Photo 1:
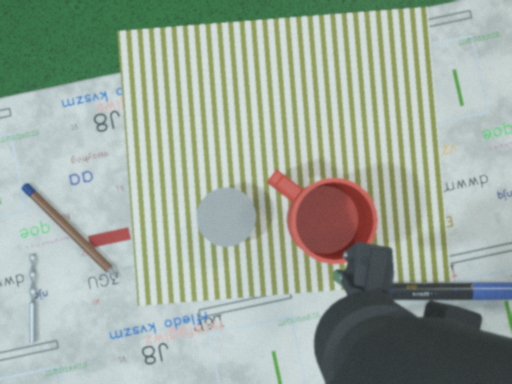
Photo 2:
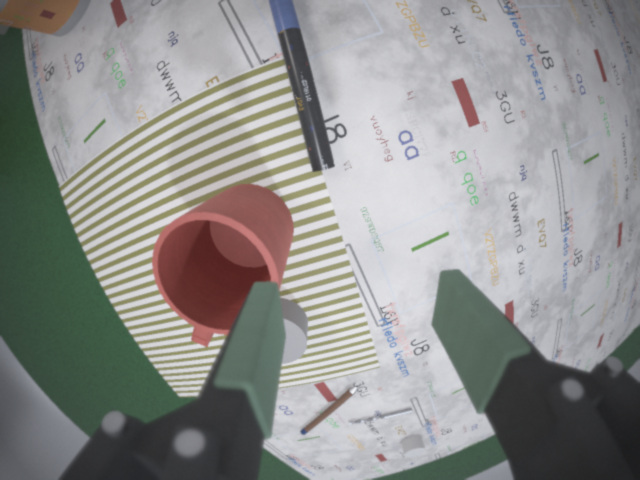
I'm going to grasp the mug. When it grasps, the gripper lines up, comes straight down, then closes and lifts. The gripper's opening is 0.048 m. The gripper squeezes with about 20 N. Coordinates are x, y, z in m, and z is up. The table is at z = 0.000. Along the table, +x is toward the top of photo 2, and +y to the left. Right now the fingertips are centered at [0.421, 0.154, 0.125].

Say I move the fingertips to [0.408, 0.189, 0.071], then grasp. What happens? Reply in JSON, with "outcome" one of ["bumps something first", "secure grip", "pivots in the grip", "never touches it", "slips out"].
{"outcome": "secure grip"}

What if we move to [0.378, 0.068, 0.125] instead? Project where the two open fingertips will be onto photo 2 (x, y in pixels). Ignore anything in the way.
[485, 378] and [555, 354]

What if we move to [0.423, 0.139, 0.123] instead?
[330, 303] and [471, 289]
